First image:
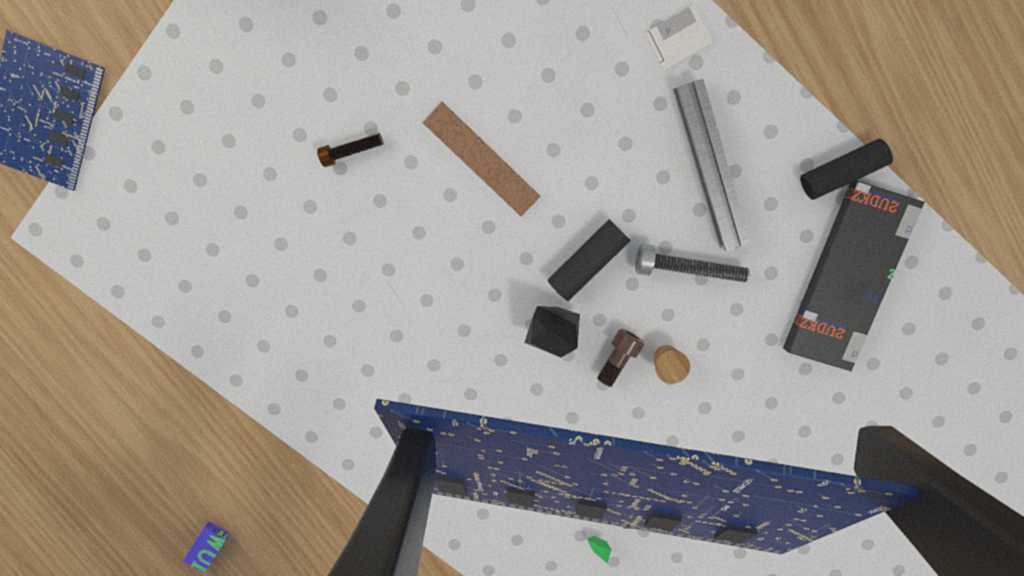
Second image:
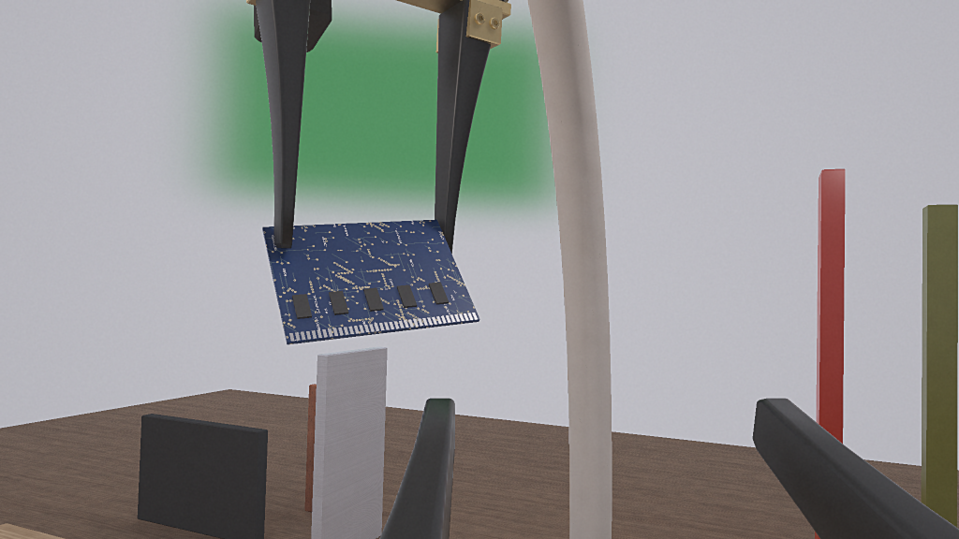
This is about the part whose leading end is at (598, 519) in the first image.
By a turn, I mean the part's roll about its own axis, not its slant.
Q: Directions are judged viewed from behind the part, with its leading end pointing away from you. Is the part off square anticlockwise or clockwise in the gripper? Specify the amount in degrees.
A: Clockwise, 10 degrees
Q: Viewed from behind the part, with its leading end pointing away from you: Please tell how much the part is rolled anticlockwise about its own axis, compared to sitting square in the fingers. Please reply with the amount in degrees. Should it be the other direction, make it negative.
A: -10
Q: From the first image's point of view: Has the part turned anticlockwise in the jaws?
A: No
